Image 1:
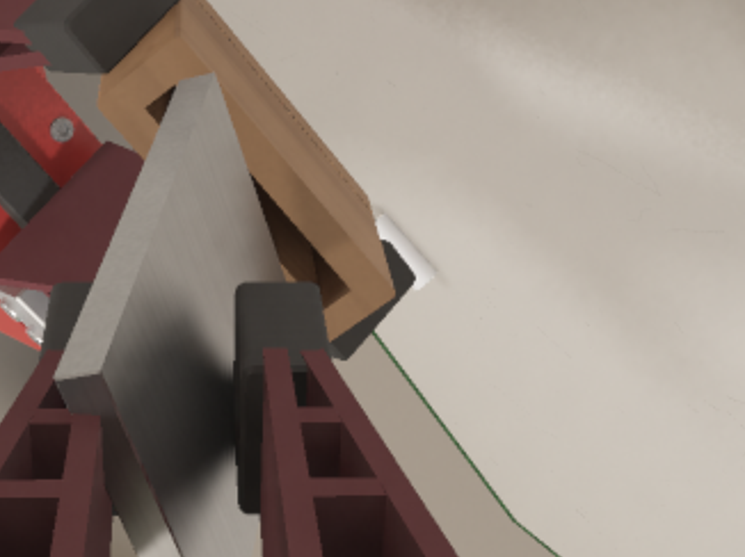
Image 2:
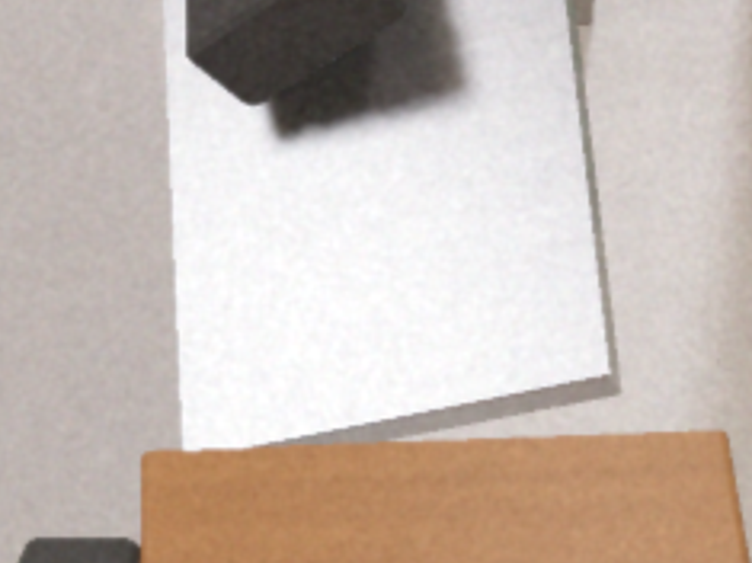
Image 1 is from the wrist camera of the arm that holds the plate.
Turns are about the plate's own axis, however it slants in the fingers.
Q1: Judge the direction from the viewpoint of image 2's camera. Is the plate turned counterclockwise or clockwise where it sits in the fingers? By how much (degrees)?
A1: 19° clockwise
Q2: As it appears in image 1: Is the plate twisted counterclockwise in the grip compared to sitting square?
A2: yes
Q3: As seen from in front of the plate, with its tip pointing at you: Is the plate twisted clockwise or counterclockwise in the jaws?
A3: clockwise
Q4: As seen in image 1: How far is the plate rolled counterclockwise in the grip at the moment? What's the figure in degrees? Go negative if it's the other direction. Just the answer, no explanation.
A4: 19
